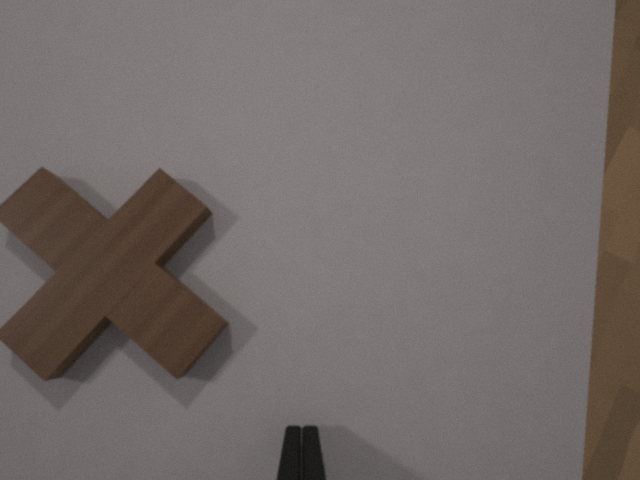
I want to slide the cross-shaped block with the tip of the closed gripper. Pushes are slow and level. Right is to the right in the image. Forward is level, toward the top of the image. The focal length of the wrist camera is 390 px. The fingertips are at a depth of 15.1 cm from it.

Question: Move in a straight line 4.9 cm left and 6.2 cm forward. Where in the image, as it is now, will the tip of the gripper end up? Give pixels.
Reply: [186, 276]

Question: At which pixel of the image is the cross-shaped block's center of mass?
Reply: [112, 269]

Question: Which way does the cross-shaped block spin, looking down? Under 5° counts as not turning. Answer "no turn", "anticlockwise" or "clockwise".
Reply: anticlockwise

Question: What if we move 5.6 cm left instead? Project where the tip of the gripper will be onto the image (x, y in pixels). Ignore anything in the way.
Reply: [153, 438]

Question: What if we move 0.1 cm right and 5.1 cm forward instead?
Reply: [305, 303]
